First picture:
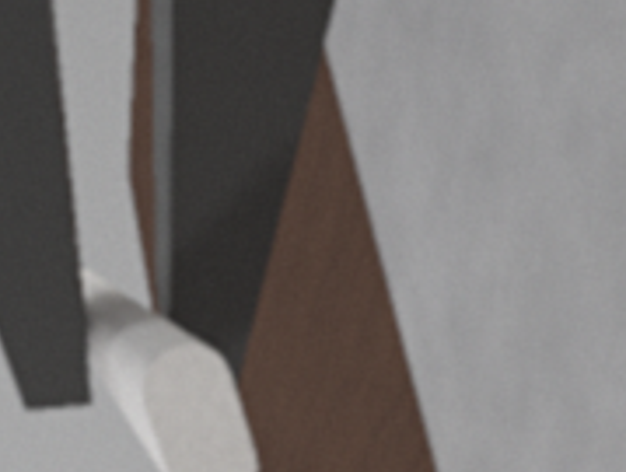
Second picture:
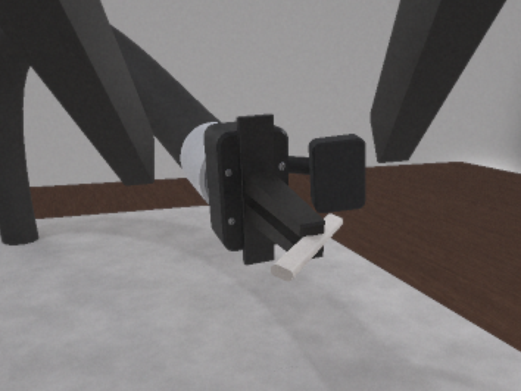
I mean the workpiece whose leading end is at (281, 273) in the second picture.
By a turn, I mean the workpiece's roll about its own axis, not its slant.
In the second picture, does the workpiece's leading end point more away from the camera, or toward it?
Toward
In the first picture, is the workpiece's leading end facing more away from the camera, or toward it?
Away
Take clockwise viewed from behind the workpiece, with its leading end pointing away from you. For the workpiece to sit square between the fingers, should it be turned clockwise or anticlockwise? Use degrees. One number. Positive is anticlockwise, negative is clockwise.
-16
